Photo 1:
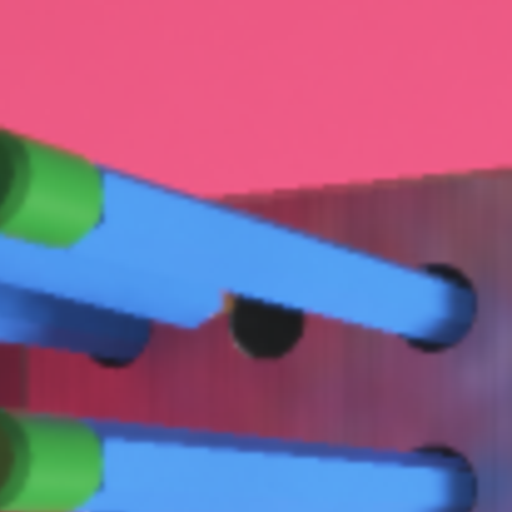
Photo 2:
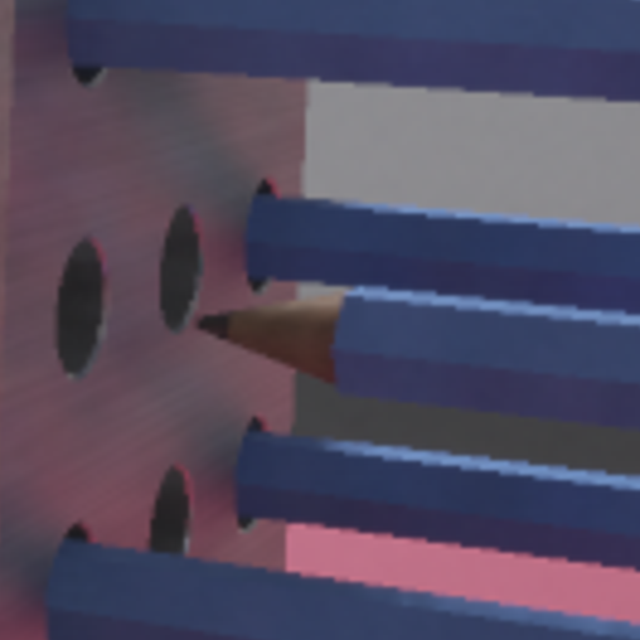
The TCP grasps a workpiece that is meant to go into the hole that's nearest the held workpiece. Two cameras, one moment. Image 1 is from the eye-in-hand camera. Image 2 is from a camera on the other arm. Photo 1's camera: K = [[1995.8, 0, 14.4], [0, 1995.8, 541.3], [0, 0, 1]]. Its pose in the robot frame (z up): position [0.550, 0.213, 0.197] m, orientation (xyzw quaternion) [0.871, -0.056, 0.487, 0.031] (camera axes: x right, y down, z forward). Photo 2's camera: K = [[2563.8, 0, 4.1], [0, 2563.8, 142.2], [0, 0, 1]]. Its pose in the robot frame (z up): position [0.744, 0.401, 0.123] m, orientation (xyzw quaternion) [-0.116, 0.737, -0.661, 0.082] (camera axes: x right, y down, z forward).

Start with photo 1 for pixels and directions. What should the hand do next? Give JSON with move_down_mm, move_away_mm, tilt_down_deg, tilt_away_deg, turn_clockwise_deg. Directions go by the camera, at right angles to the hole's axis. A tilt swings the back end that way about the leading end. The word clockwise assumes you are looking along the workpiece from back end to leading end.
{"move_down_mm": 0.7, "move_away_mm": -0.2, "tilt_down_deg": 1, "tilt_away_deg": 0, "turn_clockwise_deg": 0}

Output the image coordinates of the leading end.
(235, 305)

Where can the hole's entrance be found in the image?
(267, 318)

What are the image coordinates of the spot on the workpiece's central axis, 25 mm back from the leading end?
(142, 279)

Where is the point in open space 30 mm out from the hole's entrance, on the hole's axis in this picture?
(161, 294)

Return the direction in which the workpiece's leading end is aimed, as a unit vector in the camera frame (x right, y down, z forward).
[0.52, 0.02, 0.85]

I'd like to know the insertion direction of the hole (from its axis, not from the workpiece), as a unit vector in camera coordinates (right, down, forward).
[0.52, 0.00, 0.85]

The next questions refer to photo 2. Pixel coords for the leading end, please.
(197, 323)

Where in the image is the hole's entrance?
(83, 308)

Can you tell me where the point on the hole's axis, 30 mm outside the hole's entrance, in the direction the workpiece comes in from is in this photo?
(467, 349)

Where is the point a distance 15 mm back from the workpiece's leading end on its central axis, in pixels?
(390, 344)

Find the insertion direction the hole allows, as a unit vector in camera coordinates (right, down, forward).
[-0.92, -0.07, 0.39]

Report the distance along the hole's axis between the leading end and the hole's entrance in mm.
10 mm

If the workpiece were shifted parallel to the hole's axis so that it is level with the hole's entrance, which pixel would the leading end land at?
(79, 310)

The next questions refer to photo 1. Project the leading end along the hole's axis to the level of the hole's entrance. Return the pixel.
(266, 312)

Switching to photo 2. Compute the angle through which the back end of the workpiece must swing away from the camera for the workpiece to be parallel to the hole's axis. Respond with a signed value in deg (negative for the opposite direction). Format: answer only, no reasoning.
1
